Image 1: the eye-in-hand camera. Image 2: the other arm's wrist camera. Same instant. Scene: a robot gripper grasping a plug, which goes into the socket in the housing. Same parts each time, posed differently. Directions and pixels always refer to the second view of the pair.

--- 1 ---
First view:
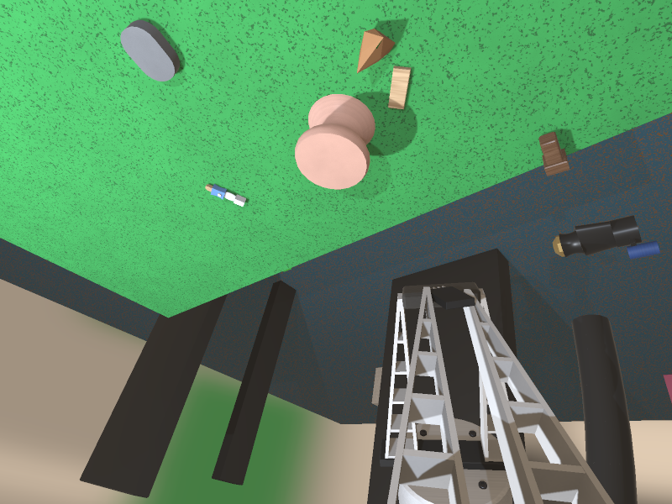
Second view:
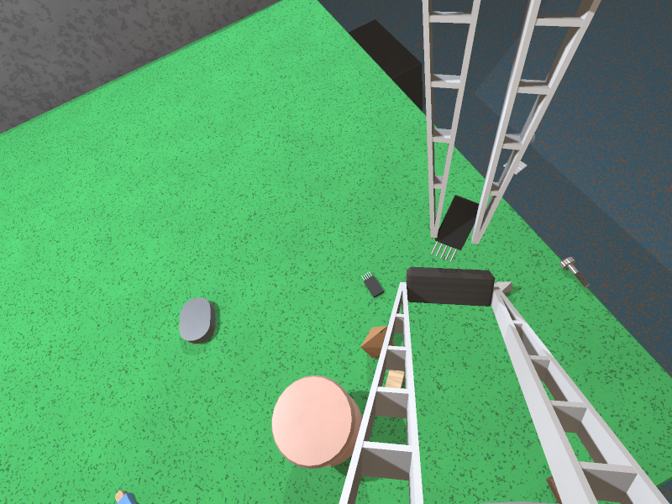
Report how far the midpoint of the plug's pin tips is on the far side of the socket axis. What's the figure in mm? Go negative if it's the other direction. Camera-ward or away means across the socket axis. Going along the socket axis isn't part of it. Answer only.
7.2

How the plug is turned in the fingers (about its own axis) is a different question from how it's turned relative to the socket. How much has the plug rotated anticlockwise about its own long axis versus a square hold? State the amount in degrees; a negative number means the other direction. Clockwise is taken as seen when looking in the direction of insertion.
8

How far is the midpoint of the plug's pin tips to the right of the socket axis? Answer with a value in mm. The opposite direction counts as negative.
-5.9

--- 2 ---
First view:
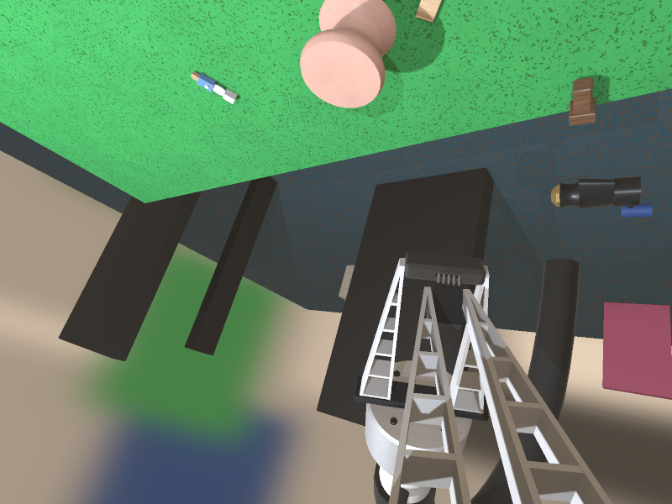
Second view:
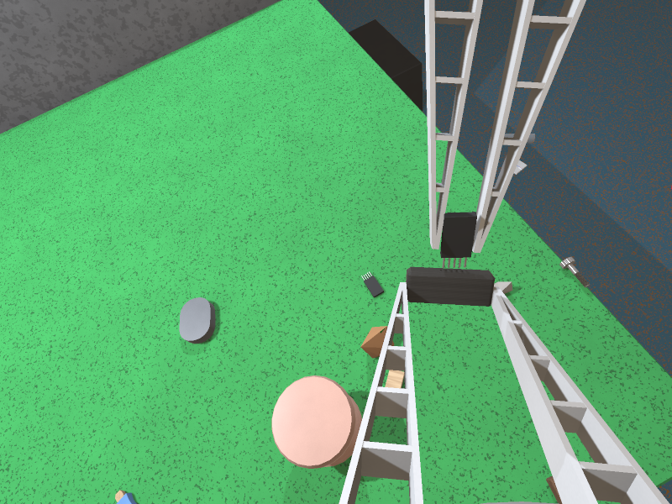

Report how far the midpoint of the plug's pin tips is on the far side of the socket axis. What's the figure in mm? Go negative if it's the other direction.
1.3

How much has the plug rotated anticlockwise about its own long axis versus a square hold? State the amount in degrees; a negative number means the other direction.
1

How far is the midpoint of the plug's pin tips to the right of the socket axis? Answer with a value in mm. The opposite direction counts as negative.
0.6

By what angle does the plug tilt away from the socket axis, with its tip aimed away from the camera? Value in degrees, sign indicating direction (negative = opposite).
21

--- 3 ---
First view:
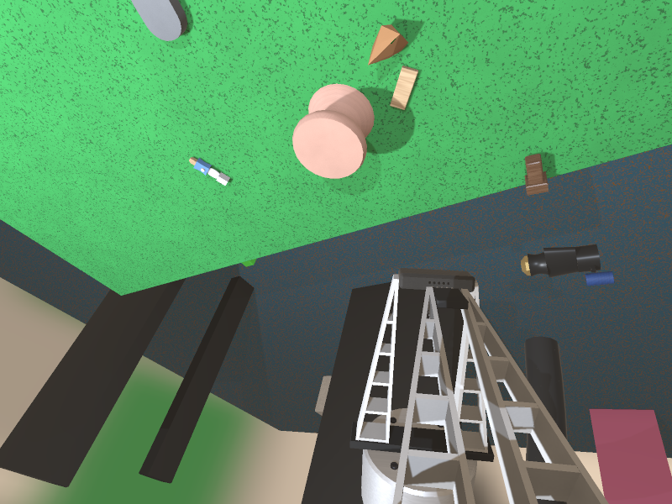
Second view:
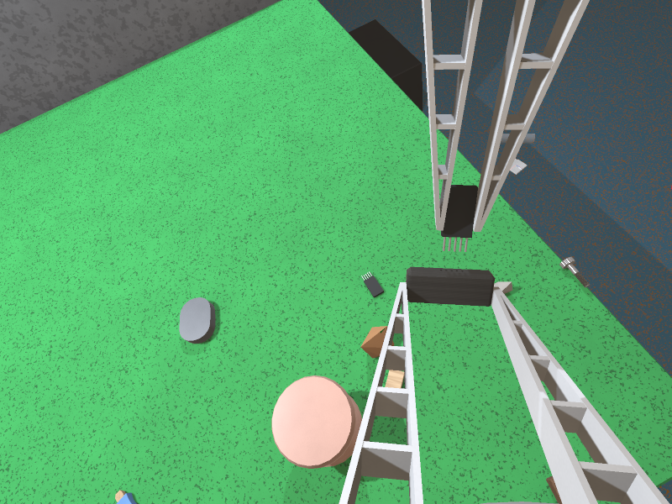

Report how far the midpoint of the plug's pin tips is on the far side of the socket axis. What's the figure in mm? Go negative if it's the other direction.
0.0

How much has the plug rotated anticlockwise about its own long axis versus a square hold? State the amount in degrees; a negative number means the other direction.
0

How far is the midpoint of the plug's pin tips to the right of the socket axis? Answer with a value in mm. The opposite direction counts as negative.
0.0

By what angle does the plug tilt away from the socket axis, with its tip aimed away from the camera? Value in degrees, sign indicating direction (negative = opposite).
0

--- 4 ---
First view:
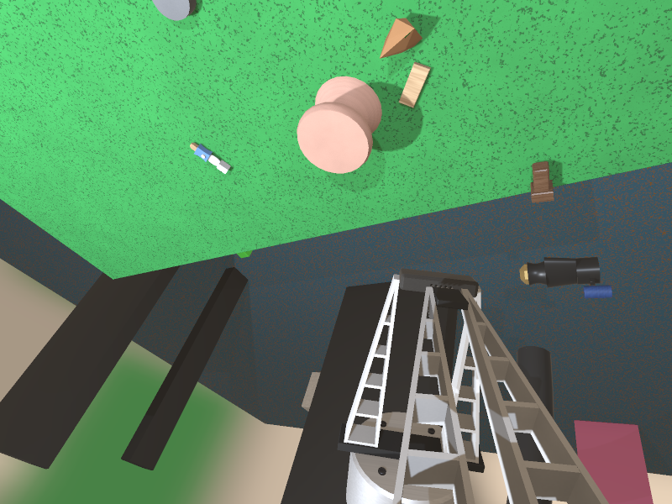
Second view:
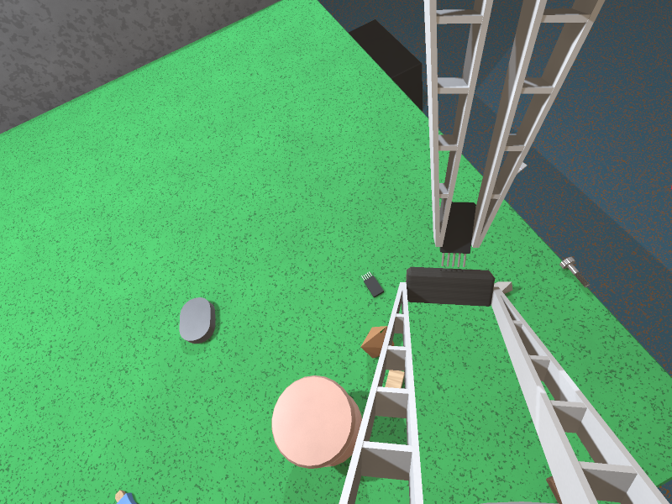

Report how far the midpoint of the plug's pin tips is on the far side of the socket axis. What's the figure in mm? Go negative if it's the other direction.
0.0

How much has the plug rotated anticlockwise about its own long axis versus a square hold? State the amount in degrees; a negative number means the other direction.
-4

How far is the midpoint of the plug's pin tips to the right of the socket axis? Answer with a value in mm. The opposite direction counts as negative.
0.1

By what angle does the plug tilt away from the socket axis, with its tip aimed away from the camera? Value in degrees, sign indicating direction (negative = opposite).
0

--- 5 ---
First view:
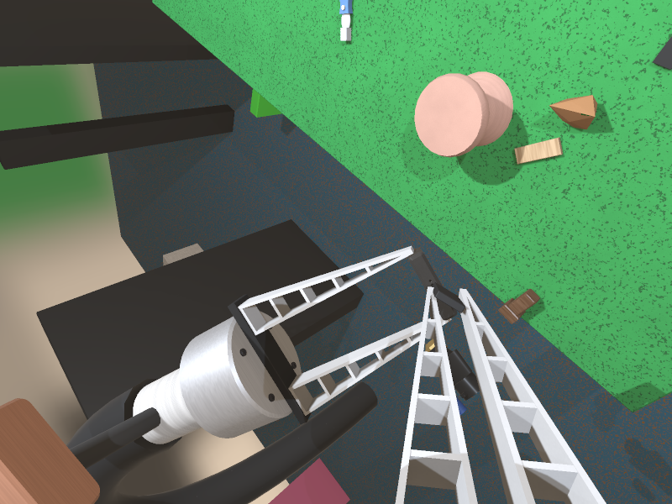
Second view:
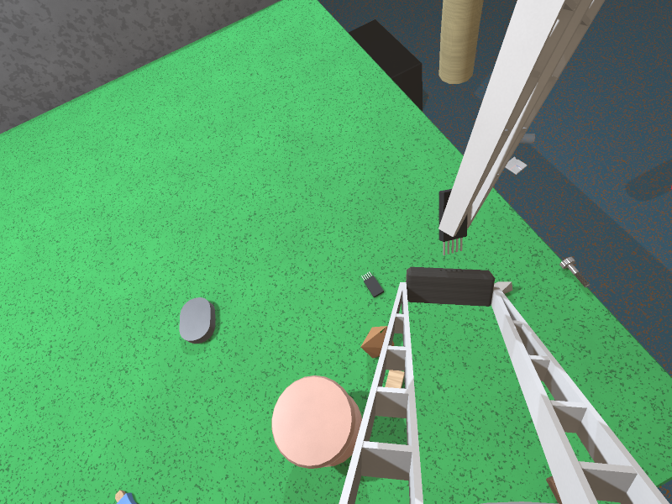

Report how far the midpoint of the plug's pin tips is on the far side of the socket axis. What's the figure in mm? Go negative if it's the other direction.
3.7

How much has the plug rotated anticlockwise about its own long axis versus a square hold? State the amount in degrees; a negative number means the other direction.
-29

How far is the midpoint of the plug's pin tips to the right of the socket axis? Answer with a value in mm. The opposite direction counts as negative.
-0.8

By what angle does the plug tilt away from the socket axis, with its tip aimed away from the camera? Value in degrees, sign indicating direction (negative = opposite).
2
